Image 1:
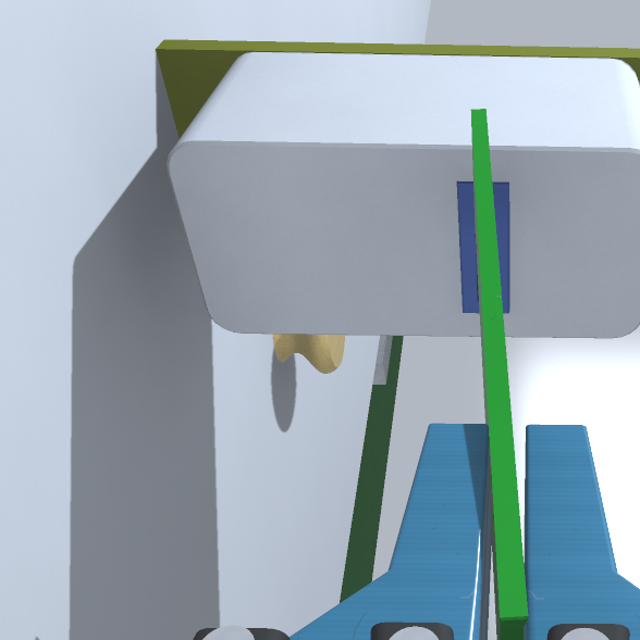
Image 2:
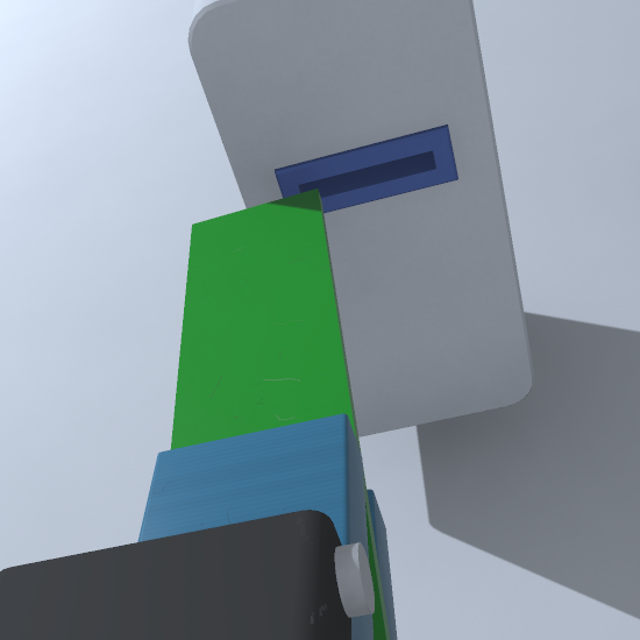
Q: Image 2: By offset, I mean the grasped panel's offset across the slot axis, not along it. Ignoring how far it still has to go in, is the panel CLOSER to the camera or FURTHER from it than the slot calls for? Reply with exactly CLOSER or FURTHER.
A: FURTHER
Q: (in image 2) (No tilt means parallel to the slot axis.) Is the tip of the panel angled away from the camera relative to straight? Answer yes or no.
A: yes
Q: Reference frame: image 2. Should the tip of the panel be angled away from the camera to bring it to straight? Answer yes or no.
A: no
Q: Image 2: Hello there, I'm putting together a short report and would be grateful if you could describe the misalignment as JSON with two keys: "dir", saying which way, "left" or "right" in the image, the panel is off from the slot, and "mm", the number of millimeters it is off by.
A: {"dir": "left", "mm": 17.9}
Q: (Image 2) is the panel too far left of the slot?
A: yes
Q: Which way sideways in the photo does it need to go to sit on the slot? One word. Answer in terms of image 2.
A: right
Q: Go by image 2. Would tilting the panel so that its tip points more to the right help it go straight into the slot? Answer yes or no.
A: yes
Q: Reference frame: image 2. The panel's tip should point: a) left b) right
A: b
